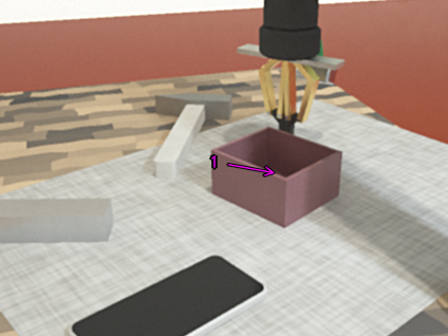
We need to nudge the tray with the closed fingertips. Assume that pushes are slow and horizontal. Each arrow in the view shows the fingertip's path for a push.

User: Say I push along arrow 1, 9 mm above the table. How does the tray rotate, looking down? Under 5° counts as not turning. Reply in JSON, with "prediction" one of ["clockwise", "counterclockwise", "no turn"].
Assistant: {"prediction": "clockwise"}

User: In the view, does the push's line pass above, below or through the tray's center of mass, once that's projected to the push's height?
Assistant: Above it

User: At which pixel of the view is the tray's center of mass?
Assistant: [275, 178]

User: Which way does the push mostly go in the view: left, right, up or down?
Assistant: right

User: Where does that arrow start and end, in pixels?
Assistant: From [228, 164] to [273, 172]
